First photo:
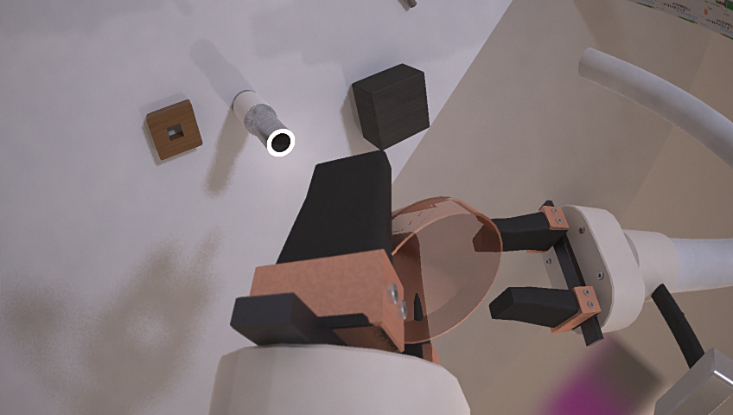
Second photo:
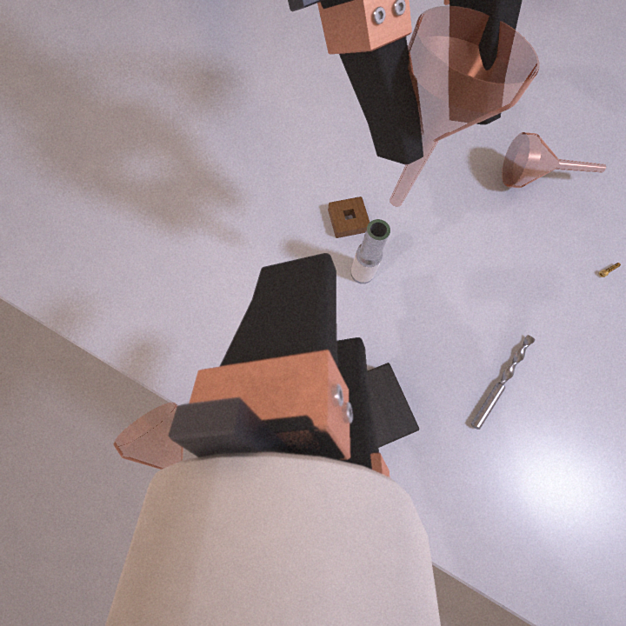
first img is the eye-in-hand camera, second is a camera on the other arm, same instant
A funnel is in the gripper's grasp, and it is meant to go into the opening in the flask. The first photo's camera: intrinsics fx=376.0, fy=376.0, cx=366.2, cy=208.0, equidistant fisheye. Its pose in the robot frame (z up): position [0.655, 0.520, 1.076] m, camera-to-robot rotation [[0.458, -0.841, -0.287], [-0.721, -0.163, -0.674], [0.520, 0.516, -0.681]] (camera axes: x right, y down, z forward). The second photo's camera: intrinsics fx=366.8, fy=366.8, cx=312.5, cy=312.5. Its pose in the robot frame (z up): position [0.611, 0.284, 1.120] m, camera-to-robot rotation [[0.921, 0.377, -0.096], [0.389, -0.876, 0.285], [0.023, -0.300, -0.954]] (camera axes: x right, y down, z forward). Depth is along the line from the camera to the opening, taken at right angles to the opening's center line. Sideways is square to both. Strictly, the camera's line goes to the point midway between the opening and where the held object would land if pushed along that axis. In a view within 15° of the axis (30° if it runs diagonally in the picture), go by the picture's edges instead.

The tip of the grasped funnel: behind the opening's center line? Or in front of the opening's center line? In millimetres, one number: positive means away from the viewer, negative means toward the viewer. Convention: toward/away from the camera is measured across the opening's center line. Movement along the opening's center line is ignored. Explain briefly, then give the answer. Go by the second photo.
The second photo: tip at [395, 201], opening at [378, 229]
The first photo: tip at [343, 183], opening at [281, 142]
Let g be the gap along the axis, d the offset away from the second photo's camera, and s the offset to the right in the second photo
s ≈ 3.5 mm
In the second photo it looks 17.0 mm out along the axis: 0.53 g + 0.85 d - 0.01 s = 17.0
In the first photo it looks 32.9 mm out along the axis: 0.51 g - 0.76 d - 0.4 s = 32.9
Solving: g = 50.3 mm, d = -11.3 mm
Answer: -11.3
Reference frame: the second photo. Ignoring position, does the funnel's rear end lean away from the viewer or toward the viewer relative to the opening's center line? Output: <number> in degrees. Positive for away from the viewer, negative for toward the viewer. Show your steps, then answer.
If it were straight, the funnel would be seen about 37° from end-on
It's seen about 48° from end-on
Its rear end leans 48 - 37 = 11° away from the viewer, so its tip points toward the viewer
Answer: 11
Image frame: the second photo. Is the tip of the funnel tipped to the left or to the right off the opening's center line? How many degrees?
left, 4°
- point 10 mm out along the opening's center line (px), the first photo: [287, 150]
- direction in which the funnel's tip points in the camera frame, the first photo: [-0.41, -0.41, 0.82]
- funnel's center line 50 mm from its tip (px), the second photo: [438, 120]
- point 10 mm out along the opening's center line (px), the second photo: [381, 221]
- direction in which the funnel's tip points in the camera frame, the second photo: [-0.16, 0.43, 0.89]
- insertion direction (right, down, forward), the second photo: [-0.02, 0.30, 0.95]
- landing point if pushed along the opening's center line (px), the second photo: [378, 245]
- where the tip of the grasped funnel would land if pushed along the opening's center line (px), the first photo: [300, 142]
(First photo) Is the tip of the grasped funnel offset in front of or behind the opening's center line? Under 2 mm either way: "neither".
behind
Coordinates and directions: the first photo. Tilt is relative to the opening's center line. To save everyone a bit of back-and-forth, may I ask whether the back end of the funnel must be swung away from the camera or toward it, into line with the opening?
Away
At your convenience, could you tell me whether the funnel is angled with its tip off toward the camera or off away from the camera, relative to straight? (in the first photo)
Away
